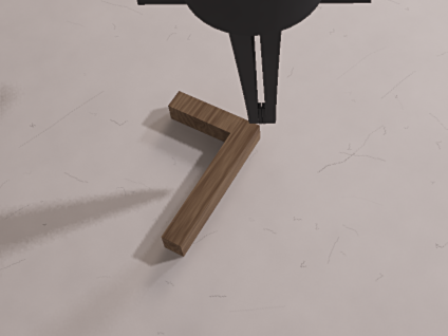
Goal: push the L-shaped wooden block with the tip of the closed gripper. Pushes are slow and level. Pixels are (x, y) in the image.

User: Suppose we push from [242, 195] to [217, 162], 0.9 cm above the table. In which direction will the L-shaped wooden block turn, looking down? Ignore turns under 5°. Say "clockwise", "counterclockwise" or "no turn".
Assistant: no turn
